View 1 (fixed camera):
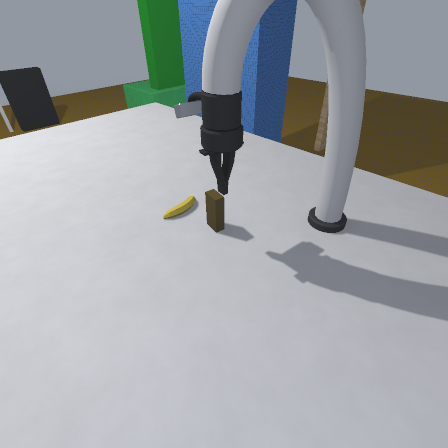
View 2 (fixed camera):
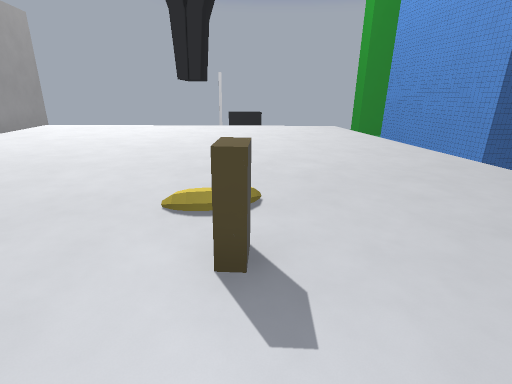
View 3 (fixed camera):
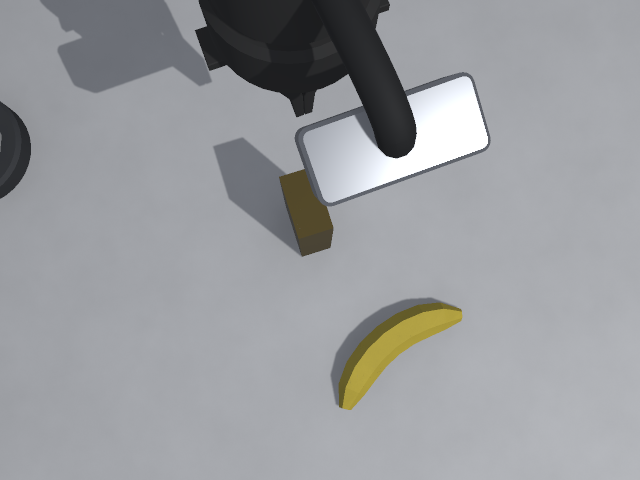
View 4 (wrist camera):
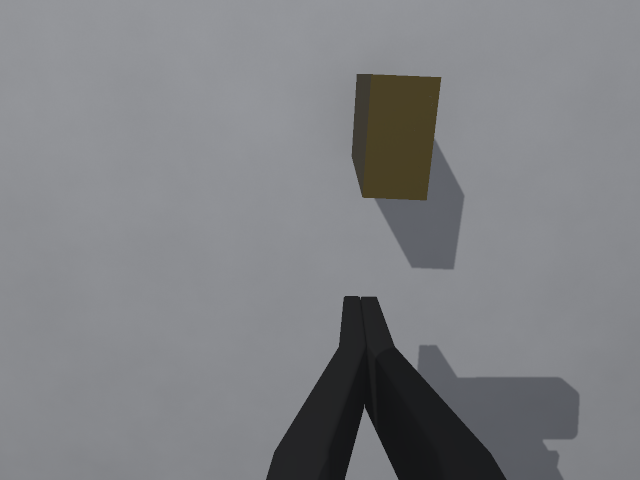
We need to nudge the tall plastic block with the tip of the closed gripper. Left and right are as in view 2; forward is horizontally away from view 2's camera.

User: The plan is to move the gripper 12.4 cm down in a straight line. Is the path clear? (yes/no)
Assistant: yes
